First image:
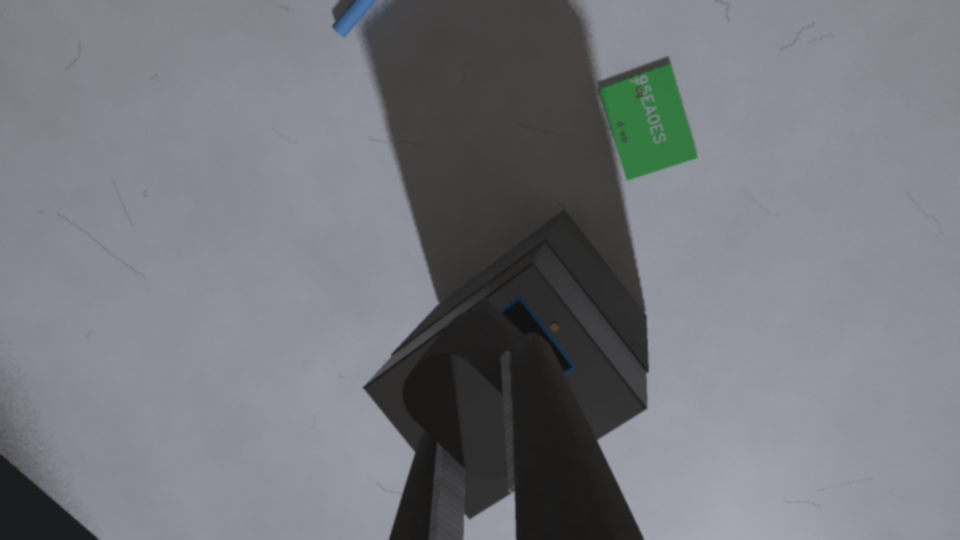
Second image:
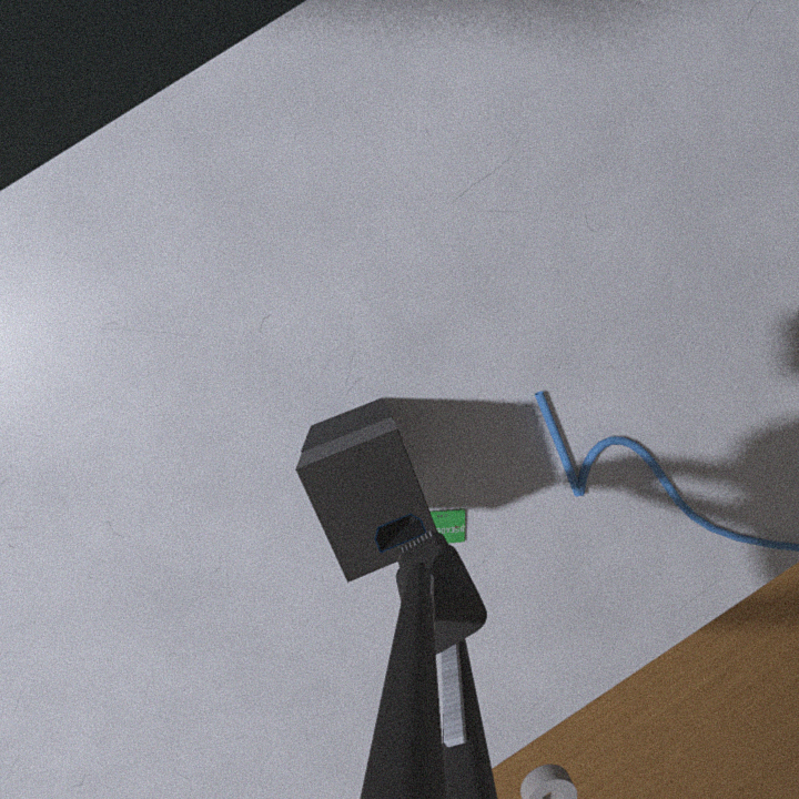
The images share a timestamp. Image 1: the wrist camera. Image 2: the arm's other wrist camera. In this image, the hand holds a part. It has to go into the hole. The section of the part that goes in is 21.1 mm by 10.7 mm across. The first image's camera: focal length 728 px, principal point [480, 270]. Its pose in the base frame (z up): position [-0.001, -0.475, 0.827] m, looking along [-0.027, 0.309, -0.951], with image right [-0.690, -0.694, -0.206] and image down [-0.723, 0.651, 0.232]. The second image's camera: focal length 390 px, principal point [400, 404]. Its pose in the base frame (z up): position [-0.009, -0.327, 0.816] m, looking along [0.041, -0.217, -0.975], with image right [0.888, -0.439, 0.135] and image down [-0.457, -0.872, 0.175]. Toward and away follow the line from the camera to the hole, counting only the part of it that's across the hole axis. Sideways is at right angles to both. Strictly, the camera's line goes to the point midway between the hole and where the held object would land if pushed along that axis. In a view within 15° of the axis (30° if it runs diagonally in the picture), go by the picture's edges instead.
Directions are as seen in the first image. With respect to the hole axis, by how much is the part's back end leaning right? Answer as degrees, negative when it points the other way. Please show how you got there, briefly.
Tip at [502, 345]
30 mm back along its center line: [478, 393]
If it were straight, that would be at [474, 397]
The difference has a component of 2.6 px right
At about 5.36 px/mm, that's 2.6 / 5.36 = 0.5 mm
Its back end leans asin(0.5 / 30) = 1° that way, so its tip points left
Answer: 1
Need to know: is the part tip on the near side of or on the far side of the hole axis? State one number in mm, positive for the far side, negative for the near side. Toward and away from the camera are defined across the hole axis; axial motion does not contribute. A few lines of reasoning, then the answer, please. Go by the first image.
The first image: tip at [502, 345], hole at [528, 345]
The second image: tip at [421, 548], hole at [399, 531]
Let g be the gap along the axis, d the offset away from the first image's camera, and s the offset to the right in the first image
s ≈ -5.6 mm
In the first image it looks 2.4 mm out along the axis: 0.36 g + 0.93 d + 0.04 s = 2.4
In the second image it looks 8.8 mm out along the axis: 0.49 g - 0.72 d + 0.49 s = 8.8
Solving: g = 17.7 mm, d = -4.0 mm
Answer: -4.0
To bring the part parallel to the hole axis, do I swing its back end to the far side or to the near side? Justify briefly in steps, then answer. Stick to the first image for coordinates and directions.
If it were straight, the part would be seen about 22° from end-on
It's seen about 20° from end-on
Its back end leans 22 - 20 = 2° to the near side, so its tip points to the far side
Answer: Far side
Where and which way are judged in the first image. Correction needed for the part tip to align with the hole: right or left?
Right
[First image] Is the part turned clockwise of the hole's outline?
No.
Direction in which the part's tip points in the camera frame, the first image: [0.18, -0.20, 0.96]
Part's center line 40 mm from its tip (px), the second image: [447, 623]
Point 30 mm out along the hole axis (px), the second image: [409, 571]
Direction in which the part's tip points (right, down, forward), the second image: [-0.15, -0.21, 0.97]
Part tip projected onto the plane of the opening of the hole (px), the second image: [414, 527]
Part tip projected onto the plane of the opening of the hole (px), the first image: [514, 321]
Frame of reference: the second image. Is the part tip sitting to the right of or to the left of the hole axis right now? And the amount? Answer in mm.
Right, 6.9 mm
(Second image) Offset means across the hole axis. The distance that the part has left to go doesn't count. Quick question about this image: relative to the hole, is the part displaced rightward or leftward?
It's displaced rightward.
